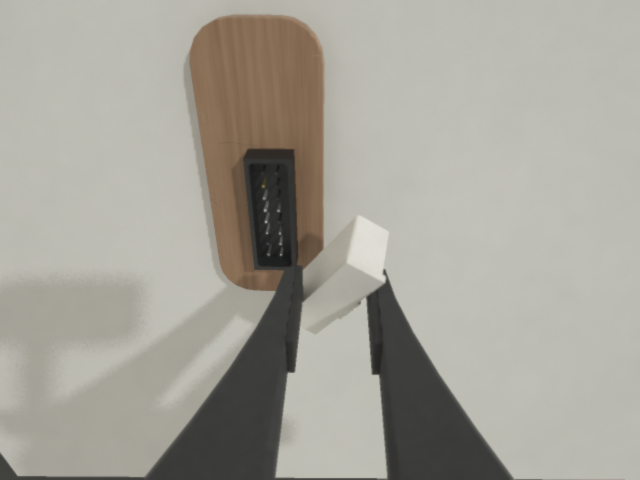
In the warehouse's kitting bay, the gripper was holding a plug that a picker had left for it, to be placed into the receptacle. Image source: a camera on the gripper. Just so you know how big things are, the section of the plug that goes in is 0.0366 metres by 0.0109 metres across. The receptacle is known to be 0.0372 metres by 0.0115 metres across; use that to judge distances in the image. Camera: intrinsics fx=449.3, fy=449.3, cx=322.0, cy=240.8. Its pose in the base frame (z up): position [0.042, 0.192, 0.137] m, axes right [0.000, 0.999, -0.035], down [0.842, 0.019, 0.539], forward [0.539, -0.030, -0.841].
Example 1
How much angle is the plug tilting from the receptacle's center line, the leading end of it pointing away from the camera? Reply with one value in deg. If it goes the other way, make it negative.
-18
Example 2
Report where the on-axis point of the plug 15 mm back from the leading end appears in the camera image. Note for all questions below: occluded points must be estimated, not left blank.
(331, 294)
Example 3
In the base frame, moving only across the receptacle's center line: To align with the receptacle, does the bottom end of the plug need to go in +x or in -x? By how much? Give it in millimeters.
-x, 7.3 mm
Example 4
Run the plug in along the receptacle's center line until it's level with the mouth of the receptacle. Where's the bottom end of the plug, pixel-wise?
(341, 239)
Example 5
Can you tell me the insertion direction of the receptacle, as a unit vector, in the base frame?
[0.00, 0.00, -1.00]
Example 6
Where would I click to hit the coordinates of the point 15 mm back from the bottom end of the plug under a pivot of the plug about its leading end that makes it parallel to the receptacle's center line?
(341, 284)
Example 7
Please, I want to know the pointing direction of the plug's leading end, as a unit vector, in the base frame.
[-0.28, 0.18, -0.94]
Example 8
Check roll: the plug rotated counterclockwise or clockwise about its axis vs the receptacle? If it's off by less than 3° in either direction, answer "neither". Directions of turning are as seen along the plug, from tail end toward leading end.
Clockwise
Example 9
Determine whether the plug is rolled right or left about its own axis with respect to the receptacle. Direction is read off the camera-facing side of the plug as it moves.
Right
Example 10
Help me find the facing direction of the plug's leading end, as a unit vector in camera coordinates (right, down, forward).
[0.21, -0.74, 0.64]
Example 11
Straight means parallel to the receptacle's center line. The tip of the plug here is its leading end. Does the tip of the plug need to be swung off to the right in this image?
No.
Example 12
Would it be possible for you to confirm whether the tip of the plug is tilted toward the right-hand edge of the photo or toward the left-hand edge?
It is tilted toward the right-hand edge.
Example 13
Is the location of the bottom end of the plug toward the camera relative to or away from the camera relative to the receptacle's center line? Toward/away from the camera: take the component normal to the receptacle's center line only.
Away
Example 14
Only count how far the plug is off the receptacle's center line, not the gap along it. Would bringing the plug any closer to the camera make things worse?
No
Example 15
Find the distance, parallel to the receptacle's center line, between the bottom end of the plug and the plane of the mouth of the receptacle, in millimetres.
8.3 mm
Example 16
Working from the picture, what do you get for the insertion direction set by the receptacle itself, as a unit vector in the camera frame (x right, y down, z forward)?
[0.04, -0.54, 0.84]
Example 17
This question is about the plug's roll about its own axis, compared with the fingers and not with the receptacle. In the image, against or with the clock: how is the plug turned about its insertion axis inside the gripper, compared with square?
with the clock
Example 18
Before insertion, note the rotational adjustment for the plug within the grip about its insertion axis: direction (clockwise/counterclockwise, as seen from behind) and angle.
Counterclockwise, 29°
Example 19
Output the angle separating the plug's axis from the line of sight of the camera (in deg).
51°
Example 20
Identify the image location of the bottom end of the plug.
(341, 254)
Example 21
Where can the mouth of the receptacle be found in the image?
(271, 218)
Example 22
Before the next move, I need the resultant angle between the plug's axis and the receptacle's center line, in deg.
19°
